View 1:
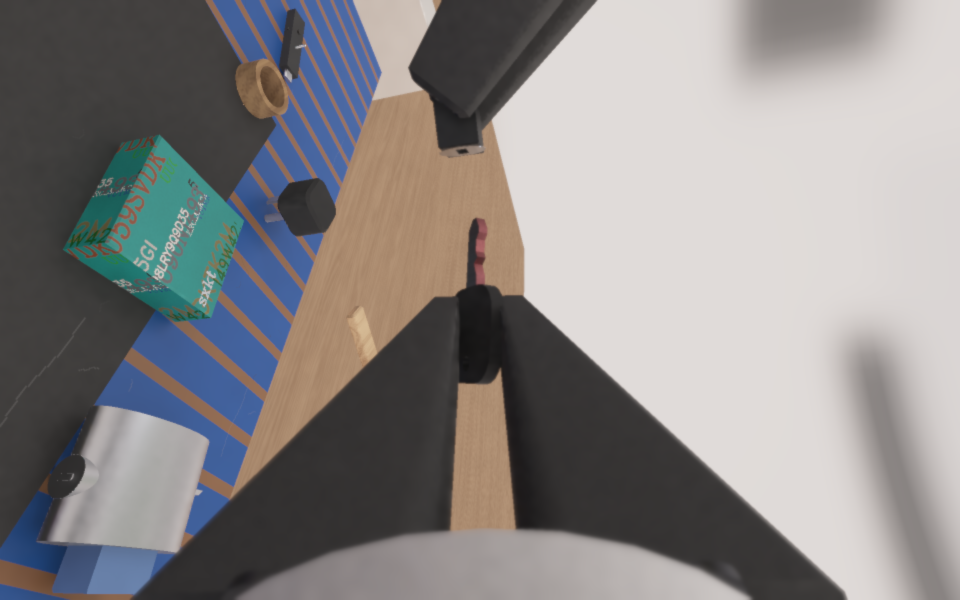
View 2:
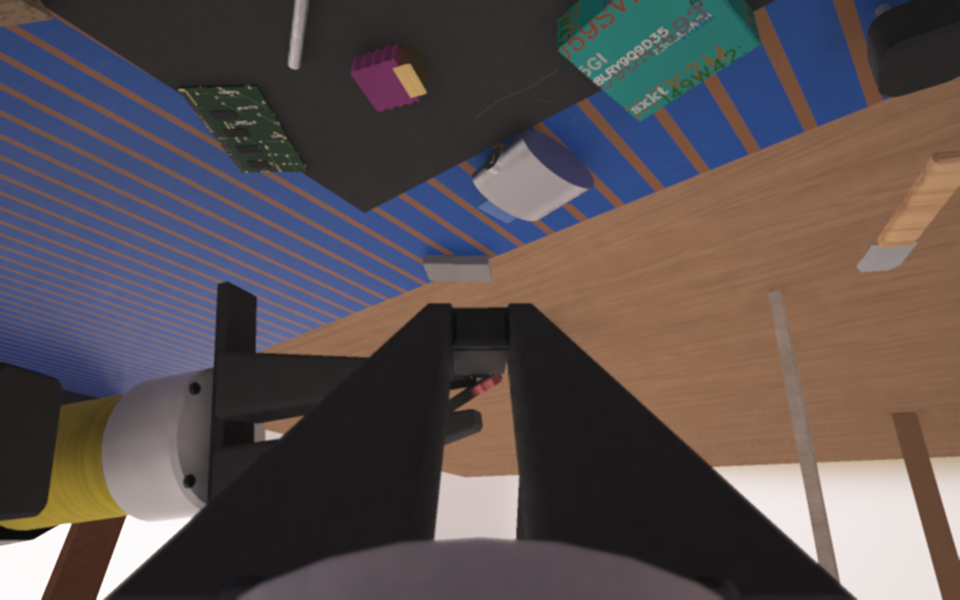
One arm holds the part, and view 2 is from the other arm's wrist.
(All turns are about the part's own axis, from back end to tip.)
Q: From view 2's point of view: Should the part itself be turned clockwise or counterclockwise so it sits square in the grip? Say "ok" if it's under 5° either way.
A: Clockwise
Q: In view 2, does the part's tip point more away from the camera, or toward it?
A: Toward
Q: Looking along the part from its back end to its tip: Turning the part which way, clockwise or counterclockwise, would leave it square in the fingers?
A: Counterclockwise
